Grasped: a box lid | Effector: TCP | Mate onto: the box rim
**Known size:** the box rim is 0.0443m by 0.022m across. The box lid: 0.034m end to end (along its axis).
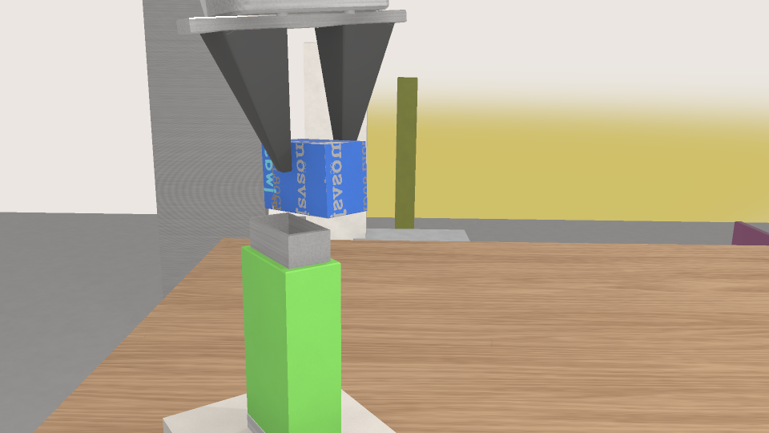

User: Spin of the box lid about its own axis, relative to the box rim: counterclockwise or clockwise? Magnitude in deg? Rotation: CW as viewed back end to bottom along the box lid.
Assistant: Counterclockwise, 12°
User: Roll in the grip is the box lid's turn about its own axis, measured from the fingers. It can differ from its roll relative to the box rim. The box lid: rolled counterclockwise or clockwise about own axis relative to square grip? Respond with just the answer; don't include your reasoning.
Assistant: Counterclockwise
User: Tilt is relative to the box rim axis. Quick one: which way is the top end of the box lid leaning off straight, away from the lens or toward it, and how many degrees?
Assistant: Away from the lens, 3°
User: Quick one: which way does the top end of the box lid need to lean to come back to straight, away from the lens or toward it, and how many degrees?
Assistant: Toward the lens, 3°
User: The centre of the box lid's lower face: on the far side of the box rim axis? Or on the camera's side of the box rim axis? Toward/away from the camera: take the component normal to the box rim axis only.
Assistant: Far side
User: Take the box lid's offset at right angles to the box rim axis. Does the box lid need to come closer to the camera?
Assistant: Yes.
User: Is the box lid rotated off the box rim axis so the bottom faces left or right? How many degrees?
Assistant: Right, 2°
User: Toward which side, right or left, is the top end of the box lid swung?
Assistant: left
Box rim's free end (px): (288, 223)
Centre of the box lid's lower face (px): (315, 209)
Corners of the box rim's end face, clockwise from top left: (249, 217), (288, 212), (330, 229), (288, 236)
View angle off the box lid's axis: 81°
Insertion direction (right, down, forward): [-0.02, 0.97, 0.22]
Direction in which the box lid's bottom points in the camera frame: [0.02, 0.98, 0.18]
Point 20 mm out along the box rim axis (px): (287, 183)
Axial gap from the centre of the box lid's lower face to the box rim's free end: 5.5 mm
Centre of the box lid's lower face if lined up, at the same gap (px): (288, 212)
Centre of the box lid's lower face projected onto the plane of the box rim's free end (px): (315, 220)
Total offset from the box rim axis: 14.3 mm
